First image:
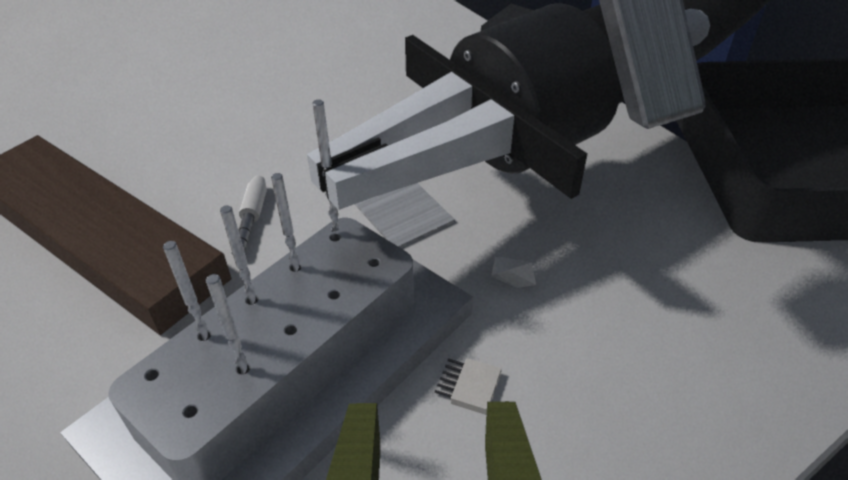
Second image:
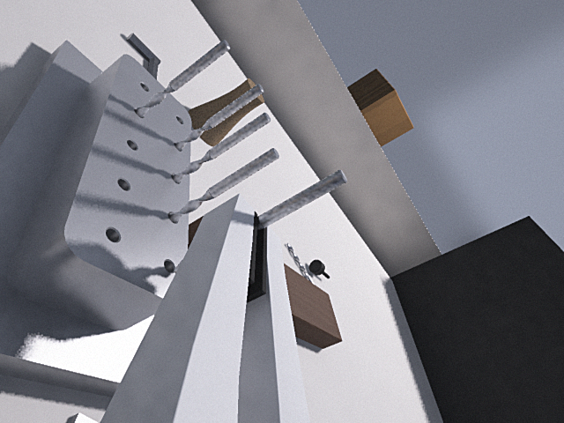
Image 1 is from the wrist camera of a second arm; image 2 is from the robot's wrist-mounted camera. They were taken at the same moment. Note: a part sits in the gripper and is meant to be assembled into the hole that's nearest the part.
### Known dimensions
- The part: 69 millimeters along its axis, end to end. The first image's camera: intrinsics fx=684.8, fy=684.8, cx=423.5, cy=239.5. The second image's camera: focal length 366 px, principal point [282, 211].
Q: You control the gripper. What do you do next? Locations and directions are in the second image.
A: Shift the part 2.4 mm up in the image. Then slide it straight in.
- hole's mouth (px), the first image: [335, 237]
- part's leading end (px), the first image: [335, 229]
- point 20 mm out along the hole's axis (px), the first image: [330, 204]
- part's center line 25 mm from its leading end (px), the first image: [329, 188]
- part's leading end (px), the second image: [177, 269]
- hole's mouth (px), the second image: [169, 266]
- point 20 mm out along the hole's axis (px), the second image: [211, 242]
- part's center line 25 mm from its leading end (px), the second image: [231, 239]
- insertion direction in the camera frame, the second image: [-0.83, 0.47, 0.31]
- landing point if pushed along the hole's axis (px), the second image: [172, 272]
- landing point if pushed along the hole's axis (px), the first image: [335, 233]
